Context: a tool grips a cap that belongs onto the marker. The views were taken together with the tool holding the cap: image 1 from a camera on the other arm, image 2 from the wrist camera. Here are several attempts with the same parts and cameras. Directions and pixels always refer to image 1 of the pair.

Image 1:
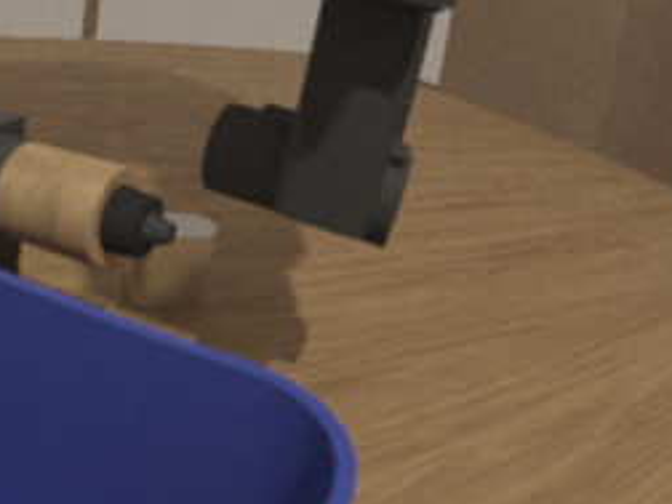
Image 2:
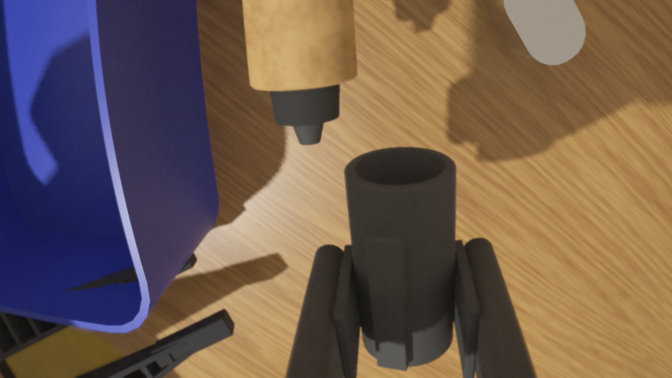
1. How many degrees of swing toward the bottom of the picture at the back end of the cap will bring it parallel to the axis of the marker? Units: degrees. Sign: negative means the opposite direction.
-4

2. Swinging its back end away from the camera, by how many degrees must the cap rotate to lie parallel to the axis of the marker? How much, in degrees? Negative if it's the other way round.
-1

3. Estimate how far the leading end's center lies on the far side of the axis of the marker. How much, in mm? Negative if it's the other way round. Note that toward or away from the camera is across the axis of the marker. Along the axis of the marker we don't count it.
+13.1
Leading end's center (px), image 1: (220,145)
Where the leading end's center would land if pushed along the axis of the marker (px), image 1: (216,144)
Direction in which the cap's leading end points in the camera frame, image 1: [-0.90, -0.30, 0.32]

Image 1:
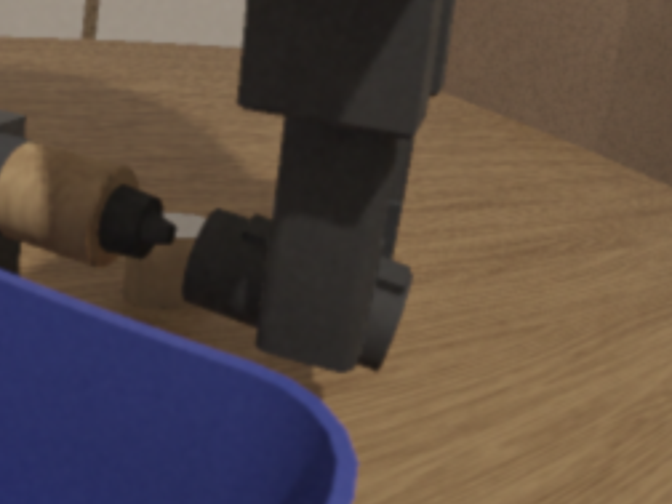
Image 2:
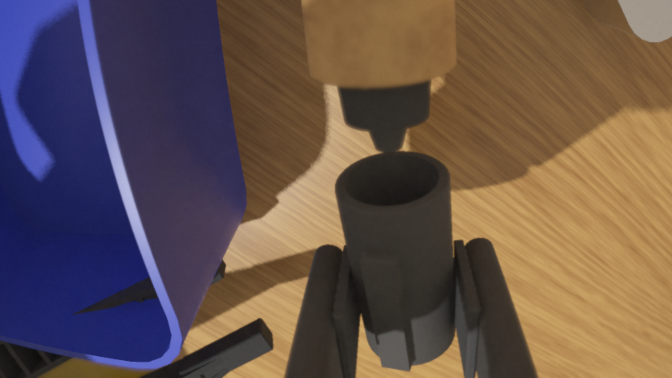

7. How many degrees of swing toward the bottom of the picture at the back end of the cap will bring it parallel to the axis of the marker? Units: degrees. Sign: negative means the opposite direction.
-3

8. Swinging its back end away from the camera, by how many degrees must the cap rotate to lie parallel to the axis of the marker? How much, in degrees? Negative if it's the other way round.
-4

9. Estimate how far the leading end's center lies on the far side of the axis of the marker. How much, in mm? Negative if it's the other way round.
+1.1
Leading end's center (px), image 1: (202,254)
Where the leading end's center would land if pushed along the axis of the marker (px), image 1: (170,245)
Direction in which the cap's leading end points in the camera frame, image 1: [-0.91, -0.31, 0.28]
